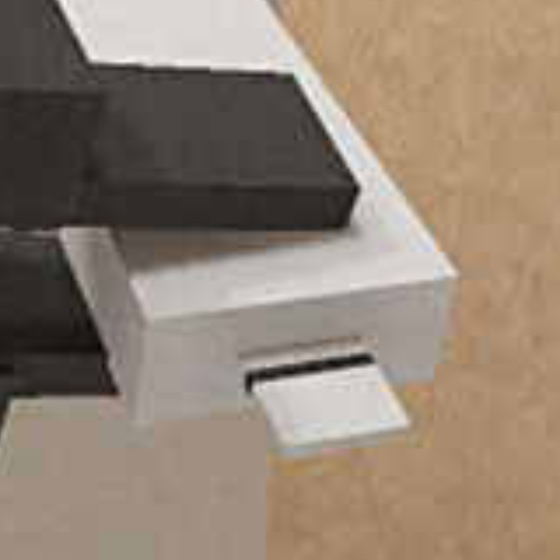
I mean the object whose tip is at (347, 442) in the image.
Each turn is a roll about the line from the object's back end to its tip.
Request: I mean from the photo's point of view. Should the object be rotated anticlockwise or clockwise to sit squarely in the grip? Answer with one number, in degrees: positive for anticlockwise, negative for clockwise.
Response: -10
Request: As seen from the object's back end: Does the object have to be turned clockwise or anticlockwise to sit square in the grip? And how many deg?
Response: anticlockwise, 10 degrees
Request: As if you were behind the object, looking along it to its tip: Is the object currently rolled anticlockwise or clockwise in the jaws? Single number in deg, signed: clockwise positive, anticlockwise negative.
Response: +10
